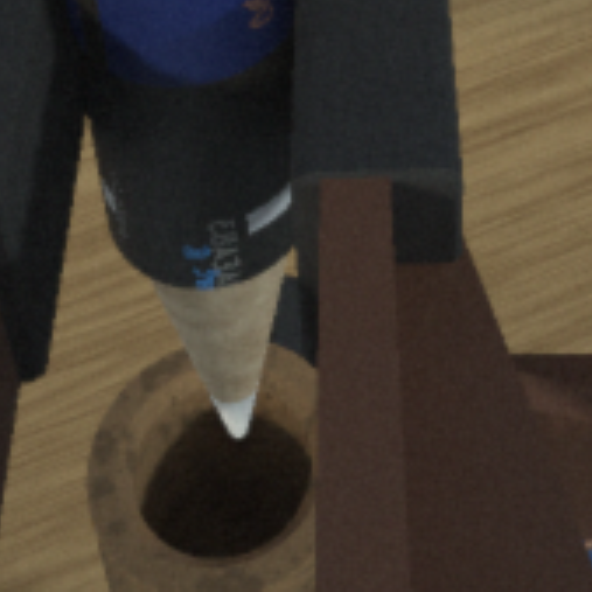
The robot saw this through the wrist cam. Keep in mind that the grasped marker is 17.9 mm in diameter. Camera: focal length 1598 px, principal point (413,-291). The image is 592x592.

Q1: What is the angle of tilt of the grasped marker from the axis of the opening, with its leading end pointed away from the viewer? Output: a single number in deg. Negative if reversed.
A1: +1
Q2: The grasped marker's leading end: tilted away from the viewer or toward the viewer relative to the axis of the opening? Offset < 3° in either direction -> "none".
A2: none
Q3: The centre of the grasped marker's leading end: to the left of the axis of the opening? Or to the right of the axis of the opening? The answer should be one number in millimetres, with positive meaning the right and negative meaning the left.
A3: +2
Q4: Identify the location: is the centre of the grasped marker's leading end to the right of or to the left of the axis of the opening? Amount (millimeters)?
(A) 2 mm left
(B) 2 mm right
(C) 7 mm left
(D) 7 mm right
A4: B
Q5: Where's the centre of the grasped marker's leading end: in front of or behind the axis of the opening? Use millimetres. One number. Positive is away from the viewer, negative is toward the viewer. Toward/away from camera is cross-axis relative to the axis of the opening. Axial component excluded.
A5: -2
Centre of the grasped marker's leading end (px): (238,428)
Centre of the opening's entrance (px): (221,460)
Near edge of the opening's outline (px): (233,549)
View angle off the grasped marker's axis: 29°
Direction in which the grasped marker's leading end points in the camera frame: [0.00, 0.79, 0.61]
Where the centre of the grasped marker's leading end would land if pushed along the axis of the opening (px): (244,471)
